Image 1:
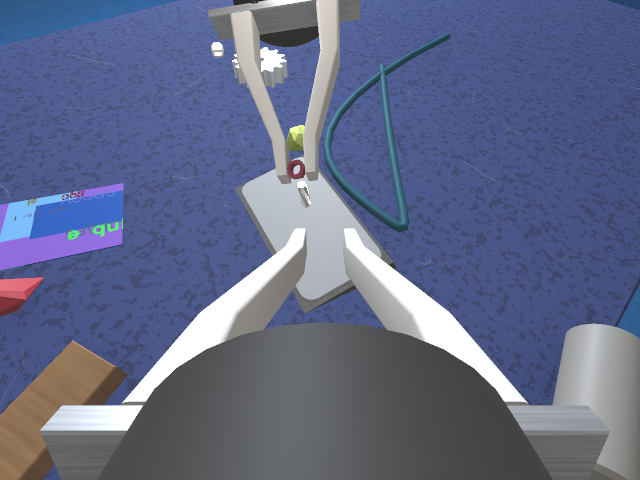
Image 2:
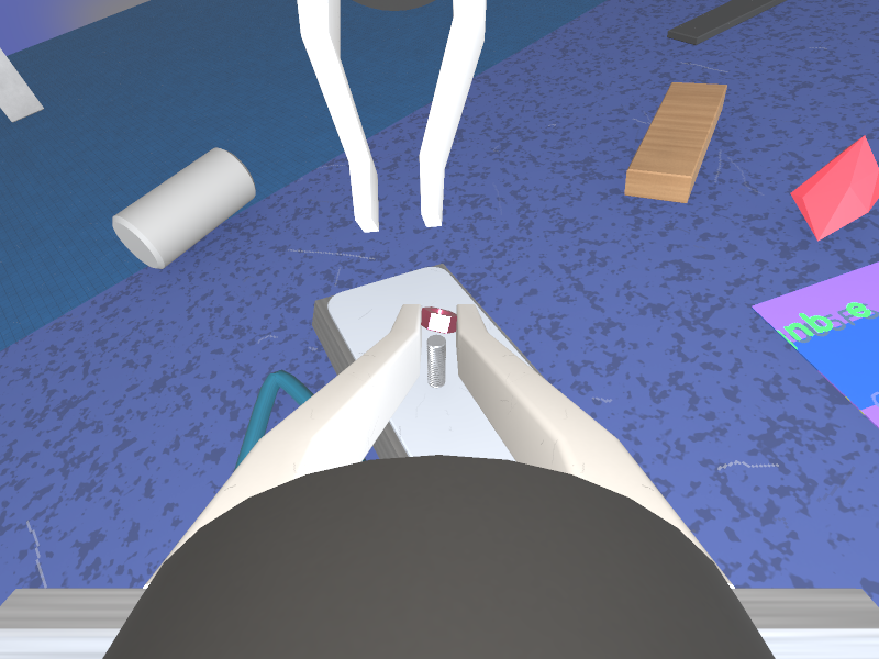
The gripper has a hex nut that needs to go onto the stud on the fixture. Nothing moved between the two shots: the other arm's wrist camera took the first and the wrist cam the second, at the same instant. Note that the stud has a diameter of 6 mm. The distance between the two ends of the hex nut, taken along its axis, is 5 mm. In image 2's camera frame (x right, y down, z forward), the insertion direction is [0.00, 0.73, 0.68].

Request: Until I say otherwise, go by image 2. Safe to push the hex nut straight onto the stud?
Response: Not yet. Swing the hex nut's rear end 13° to the left and 29° toward the viewer, pivoting on its leading end. Move the hex nut 3 mm away from the viewer. Then push it straight on.
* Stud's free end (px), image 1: (301, 184)
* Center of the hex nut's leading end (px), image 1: (298, 170)
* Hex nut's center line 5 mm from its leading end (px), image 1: (294, 168)
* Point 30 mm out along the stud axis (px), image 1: (290, 145)
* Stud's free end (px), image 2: (436, 340)
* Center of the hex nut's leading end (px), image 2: (437, 328)
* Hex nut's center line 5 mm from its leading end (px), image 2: (440, 312)
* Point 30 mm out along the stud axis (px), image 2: (436, 259)
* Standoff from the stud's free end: 8 mm
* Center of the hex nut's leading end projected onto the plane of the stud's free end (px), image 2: (437, 348)
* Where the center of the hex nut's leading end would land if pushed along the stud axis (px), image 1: (301, 180)
